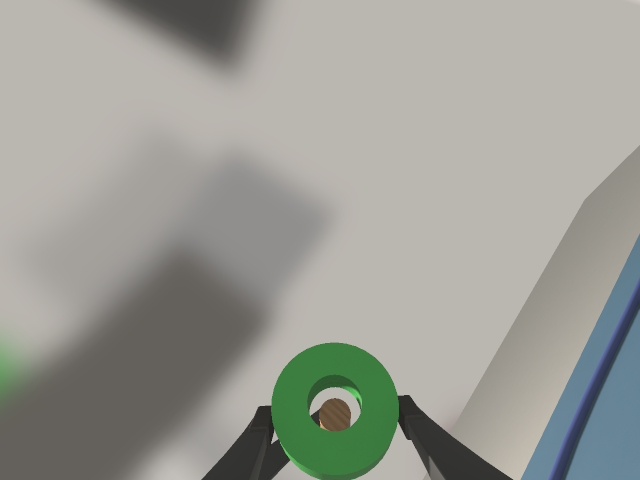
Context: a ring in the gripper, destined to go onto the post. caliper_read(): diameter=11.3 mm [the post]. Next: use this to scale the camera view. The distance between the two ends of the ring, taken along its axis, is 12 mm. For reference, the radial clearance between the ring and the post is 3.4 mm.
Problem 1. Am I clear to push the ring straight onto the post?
Yes. It's lined up and straight, so slide it straight on.
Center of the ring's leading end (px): (334, 413)
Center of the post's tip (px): (335, 414)
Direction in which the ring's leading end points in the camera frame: [0.04, 0.65, 0.76]
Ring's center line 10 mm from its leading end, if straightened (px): (334, 403)
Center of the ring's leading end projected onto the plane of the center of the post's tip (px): (335, 414)
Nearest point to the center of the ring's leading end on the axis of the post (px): (334, 413)
